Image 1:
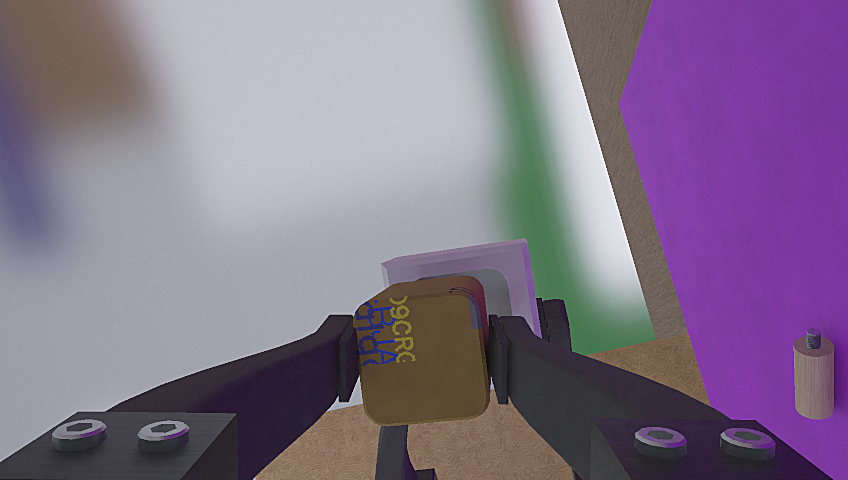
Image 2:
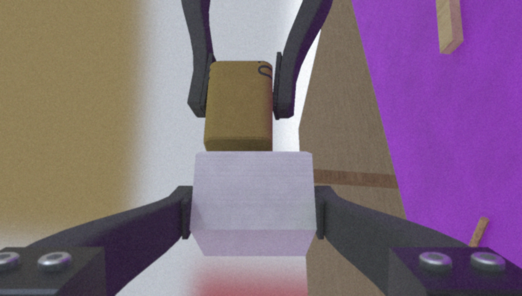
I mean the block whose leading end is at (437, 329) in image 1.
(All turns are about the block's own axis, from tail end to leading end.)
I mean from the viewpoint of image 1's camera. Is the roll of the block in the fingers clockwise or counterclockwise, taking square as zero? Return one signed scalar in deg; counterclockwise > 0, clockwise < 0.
7
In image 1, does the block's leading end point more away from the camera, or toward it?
away
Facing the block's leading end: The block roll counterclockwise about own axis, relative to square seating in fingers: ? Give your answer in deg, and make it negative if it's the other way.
-7
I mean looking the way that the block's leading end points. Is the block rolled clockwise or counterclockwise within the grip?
counterclockwise
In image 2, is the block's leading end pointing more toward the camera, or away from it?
toward
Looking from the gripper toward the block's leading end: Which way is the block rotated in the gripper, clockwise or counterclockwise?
counterclockwise
